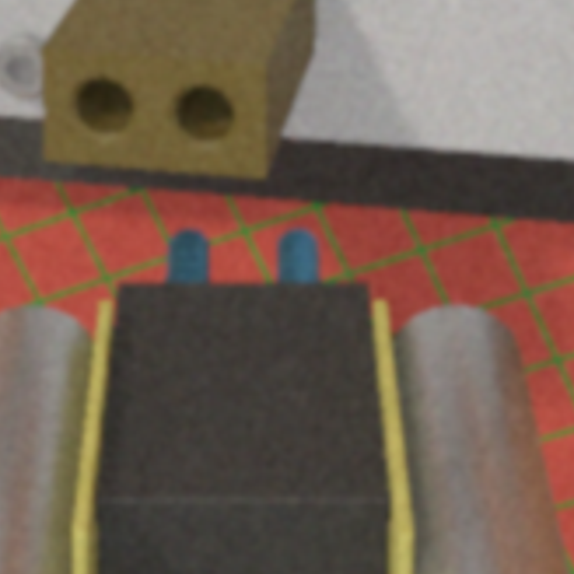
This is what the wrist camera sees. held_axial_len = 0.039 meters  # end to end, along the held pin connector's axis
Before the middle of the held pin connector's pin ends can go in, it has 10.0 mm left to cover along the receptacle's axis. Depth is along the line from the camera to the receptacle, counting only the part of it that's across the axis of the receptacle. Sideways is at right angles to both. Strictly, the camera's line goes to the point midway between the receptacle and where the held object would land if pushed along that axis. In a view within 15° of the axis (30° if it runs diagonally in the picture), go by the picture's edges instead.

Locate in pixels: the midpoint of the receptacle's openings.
[153, 113]
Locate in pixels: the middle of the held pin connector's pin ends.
[243, 247]
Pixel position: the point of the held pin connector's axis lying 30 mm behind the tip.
[243, 476]
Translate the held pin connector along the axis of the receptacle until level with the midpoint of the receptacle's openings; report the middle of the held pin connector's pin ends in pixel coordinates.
[266, 188]
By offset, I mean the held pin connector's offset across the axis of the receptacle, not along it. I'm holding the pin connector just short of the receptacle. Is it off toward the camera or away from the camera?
It's off away from the camera.
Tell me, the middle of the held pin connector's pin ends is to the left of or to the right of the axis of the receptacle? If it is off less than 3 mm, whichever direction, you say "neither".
right
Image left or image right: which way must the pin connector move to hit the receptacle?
Image left
